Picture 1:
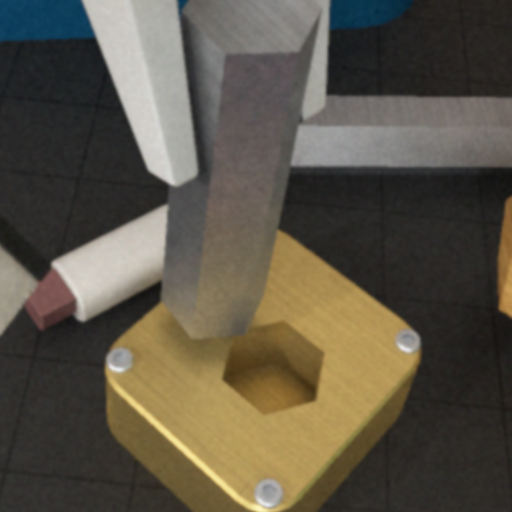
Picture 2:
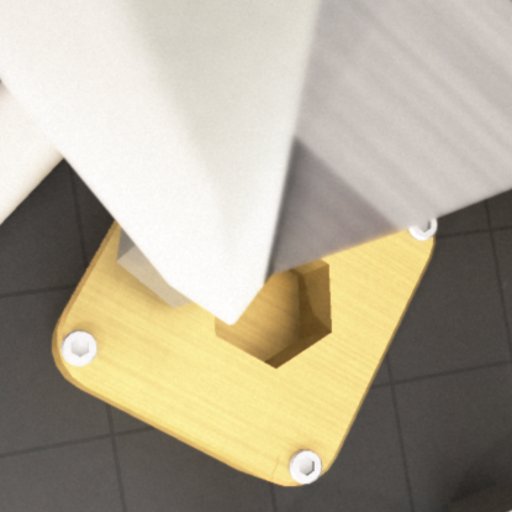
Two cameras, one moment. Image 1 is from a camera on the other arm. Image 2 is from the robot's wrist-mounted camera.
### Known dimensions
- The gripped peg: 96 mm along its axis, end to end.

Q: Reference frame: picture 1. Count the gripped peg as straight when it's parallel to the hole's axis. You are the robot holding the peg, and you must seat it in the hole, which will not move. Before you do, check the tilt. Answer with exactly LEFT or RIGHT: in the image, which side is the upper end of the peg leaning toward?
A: RIGHT

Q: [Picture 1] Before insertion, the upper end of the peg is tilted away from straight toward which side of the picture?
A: Right

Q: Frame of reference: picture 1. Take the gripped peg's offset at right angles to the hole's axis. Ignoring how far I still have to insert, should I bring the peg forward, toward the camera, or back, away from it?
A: I should bring it forward.

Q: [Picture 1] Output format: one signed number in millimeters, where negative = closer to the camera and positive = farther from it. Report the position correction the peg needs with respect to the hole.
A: -12.3

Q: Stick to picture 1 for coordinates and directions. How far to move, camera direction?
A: 12.3 mm toward the camera.

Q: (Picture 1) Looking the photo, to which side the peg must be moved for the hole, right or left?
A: Right

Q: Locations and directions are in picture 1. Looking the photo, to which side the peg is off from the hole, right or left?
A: Left

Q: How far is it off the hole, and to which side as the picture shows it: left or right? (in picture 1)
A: 17.1 mm to the left

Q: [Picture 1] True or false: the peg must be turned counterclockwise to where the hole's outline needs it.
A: True
